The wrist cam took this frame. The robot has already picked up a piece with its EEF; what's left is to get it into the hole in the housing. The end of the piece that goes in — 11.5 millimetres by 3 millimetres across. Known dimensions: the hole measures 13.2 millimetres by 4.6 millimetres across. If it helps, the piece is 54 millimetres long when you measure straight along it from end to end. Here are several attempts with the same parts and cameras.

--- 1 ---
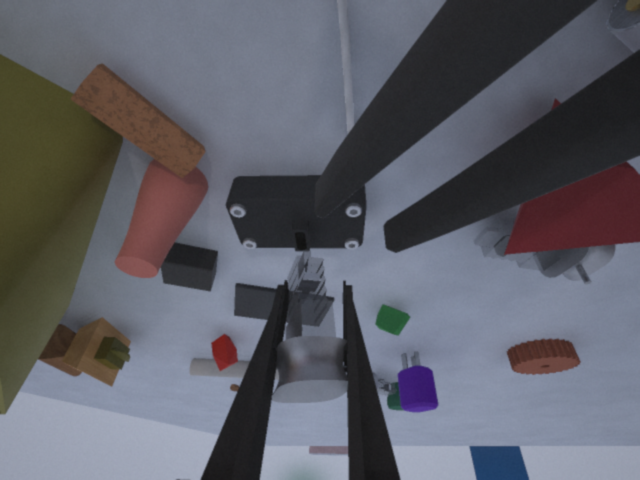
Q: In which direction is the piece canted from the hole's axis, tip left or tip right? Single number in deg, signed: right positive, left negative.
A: -6.5
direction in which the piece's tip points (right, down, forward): [-0.08, -0.78, 0.62]

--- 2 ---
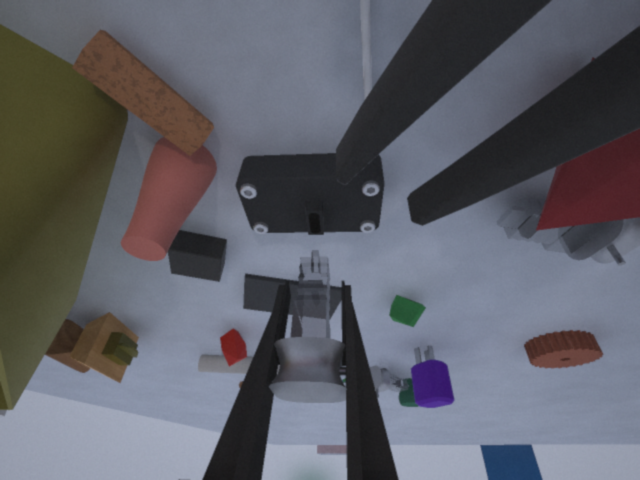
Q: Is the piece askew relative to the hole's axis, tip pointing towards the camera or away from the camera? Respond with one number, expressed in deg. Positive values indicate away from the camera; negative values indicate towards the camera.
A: -0.3
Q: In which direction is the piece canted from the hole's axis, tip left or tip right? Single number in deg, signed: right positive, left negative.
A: -0.4
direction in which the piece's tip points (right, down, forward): [0.03, -0.79, 0.61]

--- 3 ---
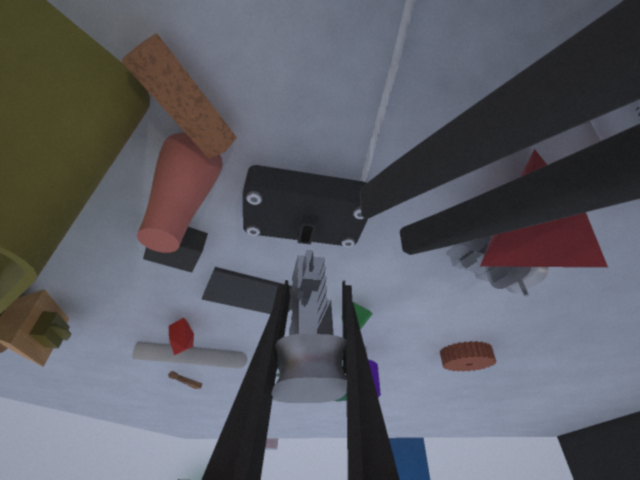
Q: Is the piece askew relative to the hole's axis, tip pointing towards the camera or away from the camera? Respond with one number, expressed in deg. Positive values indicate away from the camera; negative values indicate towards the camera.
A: 2.0
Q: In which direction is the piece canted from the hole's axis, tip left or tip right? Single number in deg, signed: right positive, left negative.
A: -3.0
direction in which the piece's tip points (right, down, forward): [-0.04, -0.77, 0.64]

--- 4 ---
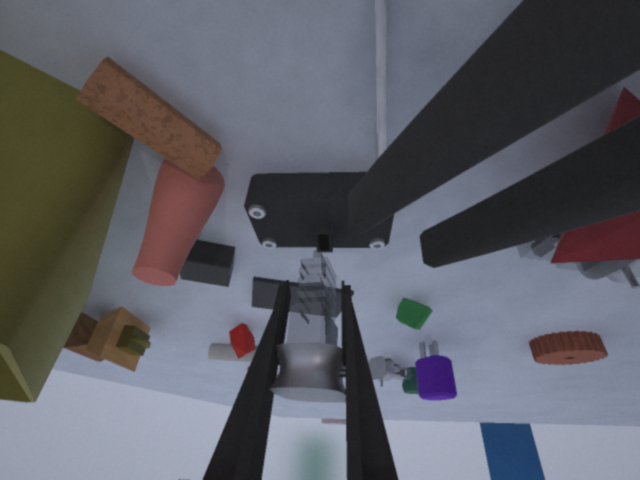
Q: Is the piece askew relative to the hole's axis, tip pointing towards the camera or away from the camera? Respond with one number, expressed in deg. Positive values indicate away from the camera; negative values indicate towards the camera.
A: 0.2
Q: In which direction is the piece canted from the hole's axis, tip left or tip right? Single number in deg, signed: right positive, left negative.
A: 0.0
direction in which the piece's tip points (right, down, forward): [0.06, -0.83, 0.56]

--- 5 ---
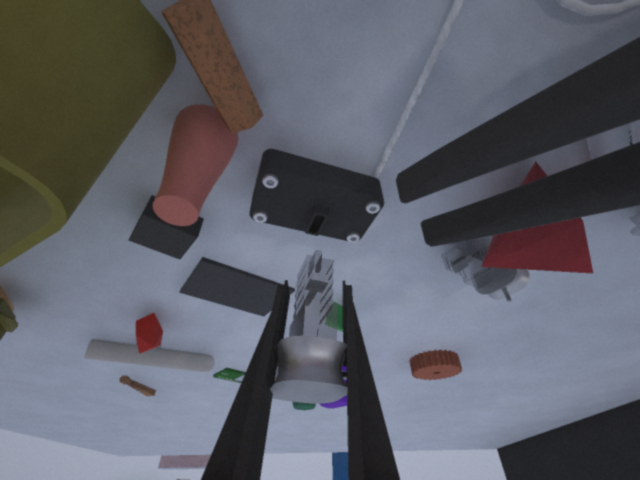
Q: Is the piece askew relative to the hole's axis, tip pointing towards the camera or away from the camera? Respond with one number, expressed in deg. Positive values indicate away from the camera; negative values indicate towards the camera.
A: -2.1
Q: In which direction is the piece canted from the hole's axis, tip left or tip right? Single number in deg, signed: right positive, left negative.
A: 2.9
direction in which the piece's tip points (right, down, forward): [0.04, -0.78, 0.62]

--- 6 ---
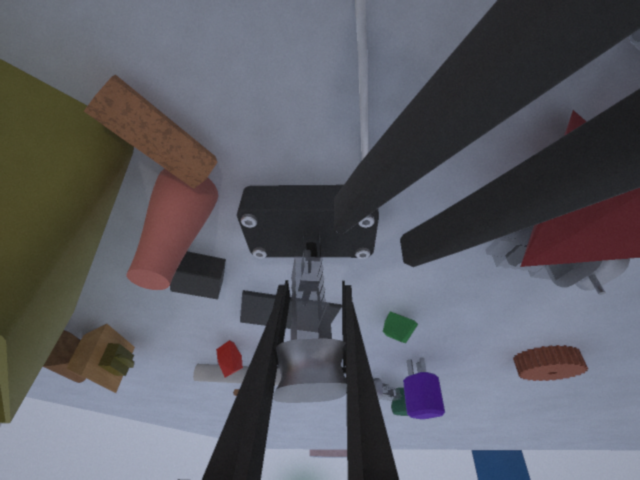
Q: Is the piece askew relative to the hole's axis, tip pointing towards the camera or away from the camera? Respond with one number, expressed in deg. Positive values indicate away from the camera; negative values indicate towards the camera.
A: -1.5
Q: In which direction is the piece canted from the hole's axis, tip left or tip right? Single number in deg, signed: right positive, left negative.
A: -5.9
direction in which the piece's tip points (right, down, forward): [-0.06, -0.80, 0.60]

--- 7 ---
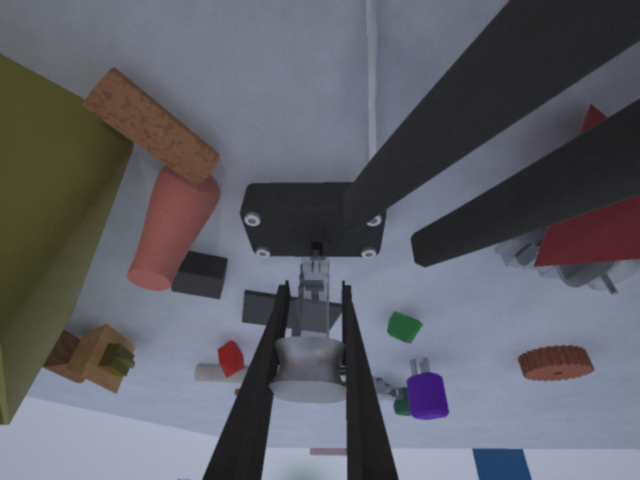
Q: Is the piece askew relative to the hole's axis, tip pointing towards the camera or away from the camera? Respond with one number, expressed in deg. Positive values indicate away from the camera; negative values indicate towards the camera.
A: 0.0
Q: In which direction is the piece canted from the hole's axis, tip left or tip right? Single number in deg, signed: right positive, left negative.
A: 0.0
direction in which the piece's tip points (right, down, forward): [0.04, -0.78, 0.62]
